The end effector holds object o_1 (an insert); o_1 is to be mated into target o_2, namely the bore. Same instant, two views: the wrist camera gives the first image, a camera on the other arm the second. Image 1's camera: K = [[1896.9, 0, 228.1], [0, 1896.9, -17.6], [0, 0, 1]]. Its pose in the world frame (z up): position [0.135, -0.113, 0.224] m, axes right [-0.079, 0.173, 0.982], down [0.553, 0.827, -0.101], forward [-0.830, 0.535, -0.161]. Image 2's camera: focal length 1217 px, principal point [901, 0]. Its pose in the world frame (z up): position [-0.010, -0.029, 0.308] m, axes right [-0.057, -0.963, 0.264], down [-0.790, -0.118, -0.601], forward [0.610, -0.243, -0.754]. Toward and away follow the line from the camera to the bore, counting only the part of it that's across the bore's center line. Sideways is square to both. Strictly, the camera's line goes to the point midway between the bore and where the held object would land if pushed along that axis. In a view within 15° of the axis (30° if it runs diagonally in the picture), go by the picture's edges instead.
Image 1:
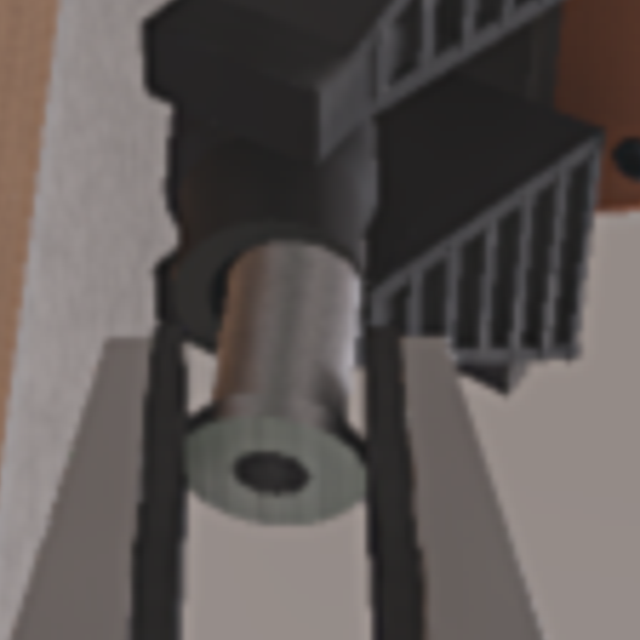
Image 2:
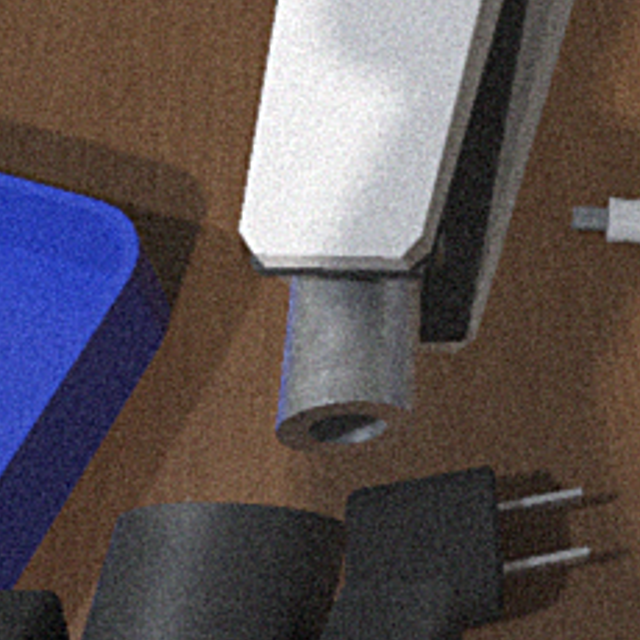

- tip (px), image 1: [294, 284]
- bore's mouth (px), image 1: [270, 295]
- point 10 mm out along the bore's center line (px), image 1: [270, 382]
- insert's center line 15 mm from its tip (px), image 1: [274, 447]
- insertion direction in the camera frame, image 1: [0.02, -0.55, 0.84]
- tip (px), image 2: [347, 428]
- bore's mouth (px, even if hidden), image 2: [236, 525]
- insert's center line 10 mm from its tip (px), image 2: [355, 314]
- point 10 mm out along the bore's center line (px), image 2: [269, 394]
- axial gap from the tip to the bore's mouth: 6.7 mm
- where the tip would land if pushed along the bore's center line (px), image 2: [328, 518]
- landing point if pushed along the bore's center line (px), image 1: [293, 228]
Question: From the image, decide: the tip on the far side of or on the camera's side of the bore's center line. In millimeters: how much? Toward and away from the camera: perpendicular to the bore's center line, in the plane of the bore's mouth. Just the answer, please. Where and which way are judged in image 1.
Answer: camera's side, 7.2 mm
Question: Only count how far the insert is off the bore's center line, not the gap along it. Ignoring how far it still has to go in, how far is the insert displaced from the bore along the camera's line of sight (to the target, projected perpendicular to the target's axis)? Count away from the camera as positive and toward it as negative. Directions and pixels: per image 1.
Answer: -7.2 mm
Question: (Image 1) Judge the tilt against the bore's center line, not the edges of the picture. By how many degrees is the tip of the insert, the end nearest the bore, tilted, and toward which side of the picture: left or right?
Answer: 6.5° to the right
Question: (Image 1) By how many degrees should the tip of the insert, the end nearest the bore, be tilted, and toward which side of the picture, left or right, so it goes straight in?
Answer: 6.5° to the left
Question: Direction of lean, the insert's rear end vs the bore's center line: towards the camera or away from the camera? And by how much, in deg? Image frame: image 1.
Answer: away, 9.4°
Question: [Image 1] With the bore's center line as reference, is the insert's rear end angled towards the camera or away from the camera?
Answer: away
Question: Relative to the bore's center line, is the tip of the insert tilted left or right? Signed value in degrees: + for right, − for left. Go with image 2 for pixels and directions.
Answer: 6.8
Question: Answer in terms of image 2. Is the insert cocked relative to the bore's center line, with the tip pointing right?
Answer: yes
